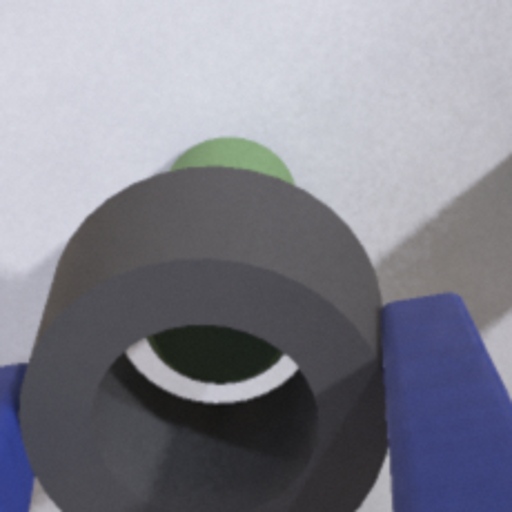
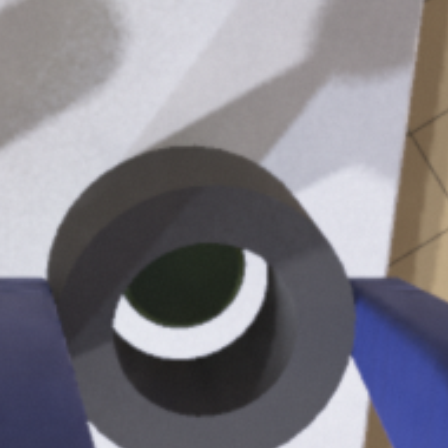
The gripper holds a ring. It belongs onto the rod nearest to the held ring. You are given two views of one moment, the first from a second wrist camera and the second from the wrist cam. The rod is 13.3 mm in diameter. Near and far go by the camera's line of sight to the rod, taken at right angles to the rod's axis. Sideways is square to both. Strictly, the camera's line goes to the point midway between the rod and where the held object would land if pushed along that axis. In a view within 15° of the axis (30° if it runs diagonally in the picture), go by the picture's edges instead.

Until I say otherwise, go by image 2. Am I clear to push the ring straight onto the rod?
Yes. It's lined up and straight, so guide it straight on.
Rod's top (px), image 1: [218, 323]
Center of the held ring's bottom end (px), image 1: [216, 315]
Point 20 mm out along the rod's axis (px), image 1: [206, 456]
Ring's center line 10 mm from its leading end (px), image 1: [210, 377]
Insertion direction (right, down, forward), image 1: [0.00, -0.43, 0.91]
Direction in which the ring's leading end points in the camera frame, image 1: [0.00, -0.43, 0.90]
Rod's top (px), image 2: [182, 270]
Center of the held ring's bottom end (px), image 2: [182, 279]
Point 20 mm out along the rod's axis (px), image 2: [209, 333]
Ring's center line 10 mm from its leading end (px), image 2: [195, 309]
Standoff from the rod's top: 0 mm
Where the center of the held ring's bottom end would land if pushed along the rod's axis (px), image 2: [182, 278]
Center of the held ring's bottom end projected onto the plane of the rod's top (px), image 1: [216, 314]

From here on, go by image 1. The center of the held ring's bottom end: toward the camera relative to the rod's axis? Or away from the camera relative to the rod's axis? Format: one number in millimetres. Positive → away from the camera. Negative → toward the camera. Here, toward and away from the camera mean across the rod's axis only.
-1

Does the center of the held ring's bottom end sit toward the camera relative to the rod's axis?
Yes
